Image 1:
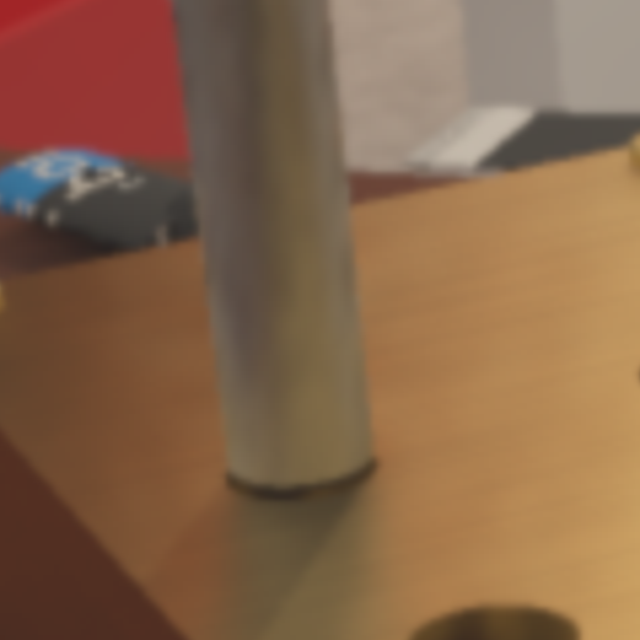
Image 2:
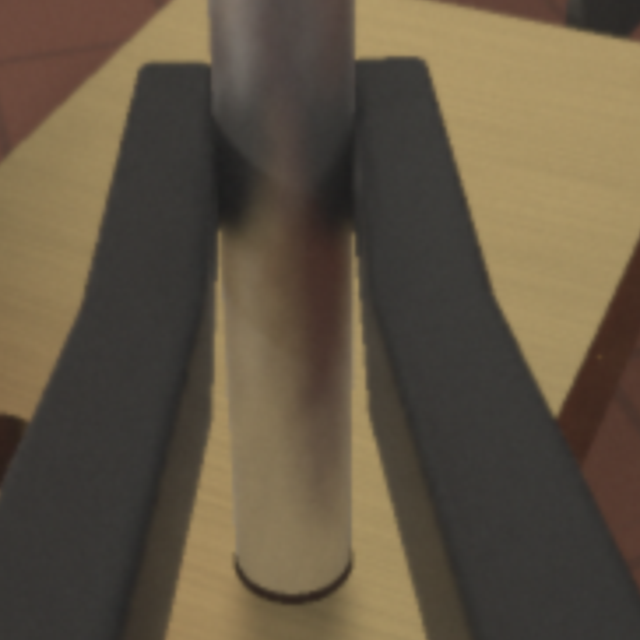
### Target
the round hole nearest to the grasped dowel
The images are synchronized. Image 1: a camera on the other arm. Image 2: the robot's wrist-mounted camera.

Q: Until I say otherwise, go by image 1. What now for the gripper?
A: It's lined up and straight, so slide it straight in.
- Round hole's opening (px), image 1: (301, 470)
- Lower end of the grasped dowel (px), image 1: (302, 468)
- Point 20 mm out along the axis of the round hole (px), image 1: (271, 206)
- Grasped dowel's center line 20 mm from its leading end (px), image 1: (273, 204)
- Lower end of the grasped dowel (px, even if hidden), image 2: (293, 557)
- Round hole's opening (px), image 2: (293, 559)
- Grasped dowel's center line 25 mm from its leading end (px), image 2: (289, 365)
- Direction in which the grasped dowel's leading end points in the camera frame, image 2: [0.02, 0.90, 0.44]
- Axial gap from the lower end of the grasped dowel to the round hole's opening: 0.1 mm
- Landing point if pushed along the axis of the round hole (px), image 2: (293, 558)
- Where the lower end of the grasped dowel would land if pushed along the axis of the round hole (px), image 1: (302, 470)
